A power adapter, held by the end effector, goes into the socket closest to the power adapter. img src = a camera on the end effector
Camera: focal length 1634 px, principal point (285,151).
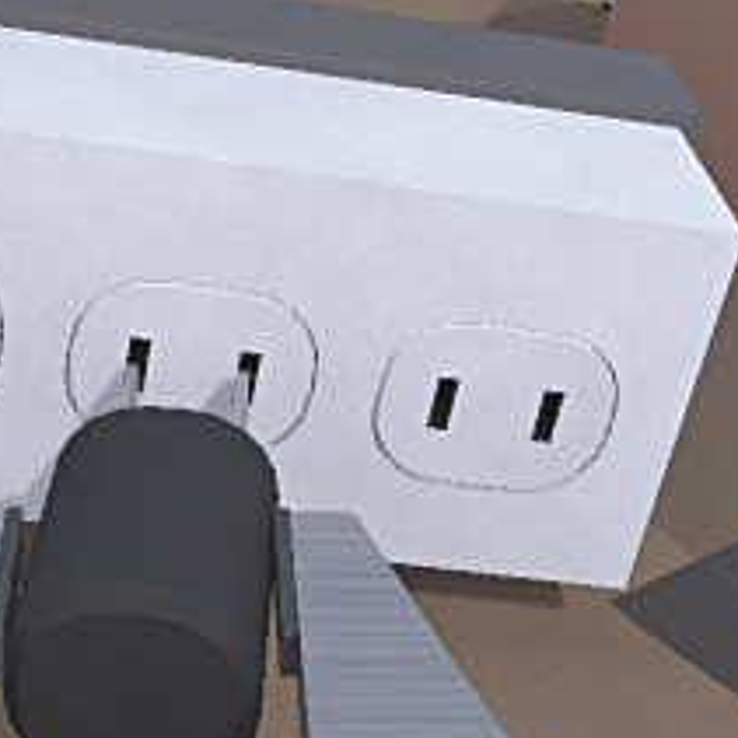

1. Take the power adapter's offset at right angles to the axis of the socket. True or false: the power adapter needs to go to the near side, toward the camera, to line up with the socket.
True
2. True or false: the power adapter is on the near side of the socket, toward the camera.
False
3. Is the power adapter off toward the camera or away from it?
away
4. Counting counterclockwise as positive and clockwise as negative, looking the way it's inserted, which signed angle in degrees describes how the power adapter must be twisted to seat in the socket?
-8°
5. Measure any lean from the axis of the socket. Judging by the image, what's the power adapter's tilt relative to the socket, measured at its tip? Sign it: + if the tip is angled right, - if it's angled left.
6°
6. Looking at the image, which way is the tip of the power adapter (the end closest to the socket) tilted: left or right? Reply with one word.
right
